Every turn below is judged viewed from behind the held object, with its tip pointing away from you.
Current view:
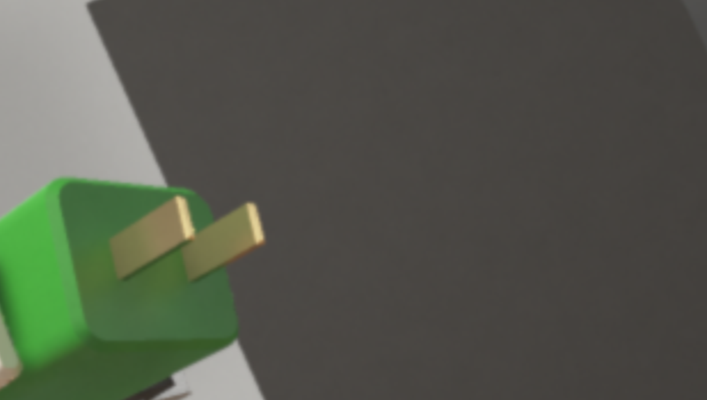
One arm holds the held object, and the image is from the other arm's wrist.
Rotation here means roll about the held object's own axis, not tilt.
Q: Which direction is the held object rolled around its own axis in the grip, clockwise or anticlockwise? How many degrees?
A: 9° anticlockwise
